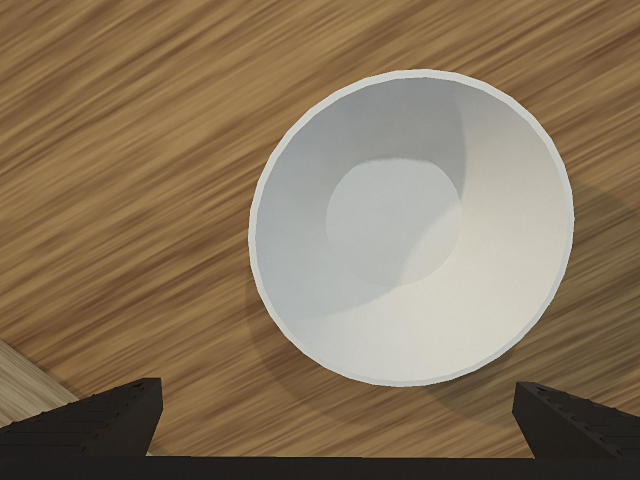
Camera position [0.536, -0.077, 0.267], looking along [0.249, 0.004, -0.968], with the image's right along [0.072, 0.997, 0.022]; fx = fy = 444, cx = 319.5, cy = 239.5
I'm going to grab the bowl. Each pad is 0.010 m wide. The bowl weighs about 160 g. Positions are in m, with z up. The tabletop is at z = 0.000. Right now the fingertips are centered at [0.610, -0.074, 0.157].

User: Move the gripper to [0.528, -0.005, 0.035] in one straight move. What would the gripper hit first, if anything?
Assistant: The bowl

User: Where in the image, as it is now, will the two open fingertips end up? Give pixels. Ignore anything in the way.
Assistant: [353, 95] and [548, 101]

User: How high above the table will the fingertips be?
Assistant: 0.035 m

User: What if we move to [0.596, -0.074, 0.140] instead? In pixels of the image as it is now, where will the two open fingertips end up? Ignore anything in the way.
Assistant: [172, 321] and [491, 325]

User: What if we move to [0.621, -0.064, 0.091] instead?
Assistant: [240, 324] and [468, 327]

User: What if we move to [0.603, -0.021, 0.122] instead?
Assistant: [341, 305] and [617, 310]
